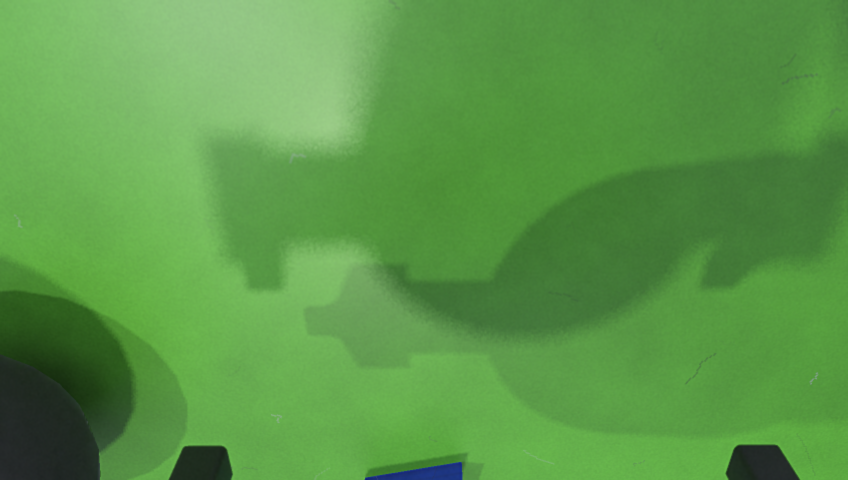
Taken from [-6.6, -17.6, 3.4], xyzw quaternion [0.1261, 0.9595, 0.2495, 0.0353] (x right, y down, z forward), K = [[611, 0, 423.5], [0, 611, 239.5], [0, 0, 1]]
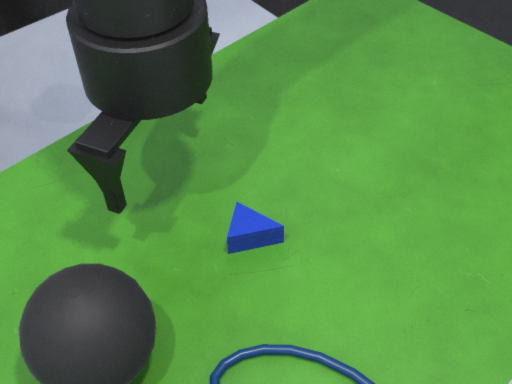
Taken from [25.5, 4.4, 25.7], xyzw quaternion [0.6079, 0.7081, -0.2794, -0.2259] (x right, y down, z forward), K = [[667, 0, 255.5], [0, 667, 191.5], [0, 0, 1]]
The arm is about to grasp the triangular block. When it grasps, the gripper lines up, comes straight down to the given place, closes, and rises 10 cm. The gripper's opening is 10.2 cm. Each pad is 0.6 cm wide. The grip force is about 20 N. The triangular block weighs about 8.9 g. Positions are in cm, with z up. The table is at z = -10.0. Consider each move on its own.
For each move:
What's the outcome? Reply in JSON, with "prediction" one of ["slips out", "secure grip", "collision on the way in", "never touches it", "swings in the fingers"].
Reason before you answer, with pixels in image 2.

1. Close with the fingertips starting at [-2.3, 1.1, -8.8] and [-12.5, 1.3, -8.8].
Open fingertips: [283, 227] and [304, 125]
Their height above the table: 1.2 cm
Way in: a finger hits the triangular block at [284, 226].
Answer: {"prediction": "collision on the way in"}

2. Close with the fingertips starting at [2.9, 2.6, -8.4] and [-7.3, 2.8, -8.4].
Open fingertips: [297, 293] and [317, 173]
Their height above the table: 1.6 cm
Way in: clear.
Between the pads: nothing. They close 1.2 cm to the side of it.
Answer: {"prediction": "never touches it"}

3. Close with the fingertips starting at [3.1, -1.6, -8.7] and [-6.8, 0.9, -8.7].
Open fingertips: [228, 289] and [290, 177]
Their height above the table: 1.3 cm
Way in: clear.
The fingers overlap it by 0.5 cm from their tips.
Width at the pads: 1.6 cm
Once gripped, the pads press on it about 25° from head-on.
Weight: about 8.9 g
Center of mass: [249, 229], 0.9 cm horizontally from the middle of where it's gripped
The pads can hold that.
Answer: {"prediction": "secure grip"}

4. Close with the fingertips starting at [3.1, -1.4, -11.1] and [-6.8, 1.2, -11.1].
Open fingertips: [234, 310] and [292, 200]
Their height above the table: -1.1 cm
Way in: a finger hits the table at [226, 301].
Answer: {"prediction": "collision on the way in"}

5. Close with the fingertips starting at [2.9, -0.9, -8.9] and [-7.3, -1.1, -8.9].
Open fingertips: [240, 289] and [263, 171]
Their height above the table: 1.1 cm
Way in: clear.
The fingers overlap it by 0.7 cm from their tips.
Width at the pads: 2.2 cm
Once gripped, the pads press on it about 25° from head-on.
Weight: about 8.9 g
Center of mass: [249, 229], 0.2 cm horizontally from the middle of where it's gripped
The pads can hold that.
Answer: {"prediction": "secure grip"}

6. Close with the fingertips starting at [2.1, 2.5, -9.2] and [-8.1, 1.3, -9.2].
Open fingertips: [296, 288] and [296, 170]
Their height above the table: 0.8 cm
Way in: clear.
Between the pads: nothing. They close 0.5 cm to the side of it.
Answer: {"prediction": "never touches it"}
